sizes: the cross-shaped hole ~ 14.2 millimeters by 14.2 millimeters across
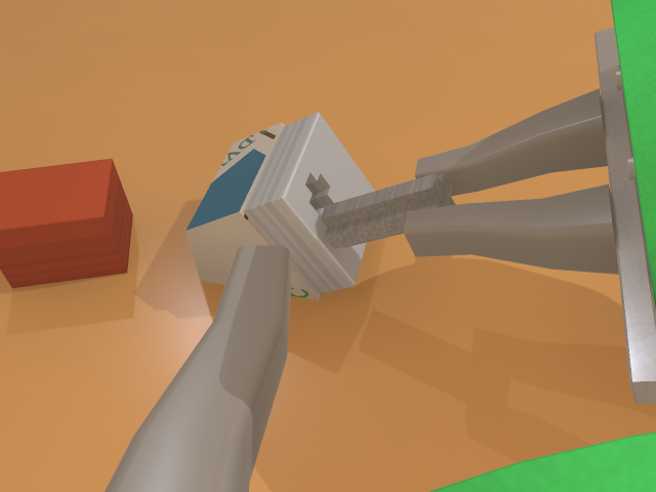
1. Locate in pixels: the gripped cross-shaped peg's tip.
(334, 226)

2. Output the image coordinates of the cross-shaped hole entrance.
(320, 194)

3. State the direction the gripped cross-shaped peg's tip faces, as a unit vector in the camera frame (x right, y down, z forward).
[-0.80, 0.20, 0.57]

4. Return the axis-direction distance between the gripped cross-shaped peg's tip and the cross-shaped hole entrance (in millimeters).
2.5

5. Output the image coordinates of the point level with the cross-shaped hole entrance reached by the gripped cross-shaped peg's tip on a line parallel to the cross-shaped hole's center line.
(328, 228)

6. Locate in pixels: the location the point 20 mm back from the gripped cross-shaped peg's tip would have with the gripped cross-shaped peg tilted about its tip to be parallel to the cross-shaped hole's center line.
(389, 210)

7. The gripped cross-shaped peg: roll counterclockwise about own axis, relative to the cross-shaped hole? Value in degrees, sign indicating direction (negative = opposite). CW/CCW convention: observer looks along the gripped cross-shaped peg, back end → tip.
1

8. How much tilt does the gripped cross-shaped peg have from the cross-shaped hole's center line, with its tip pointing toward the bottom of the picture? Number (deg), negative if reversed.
-2

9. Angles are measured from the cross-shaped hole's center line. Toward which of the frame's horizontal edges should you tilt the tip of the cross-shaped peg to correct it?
Toward the bottom edge

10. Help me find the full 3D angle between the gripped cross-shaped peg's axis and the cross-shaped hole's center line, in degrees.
3
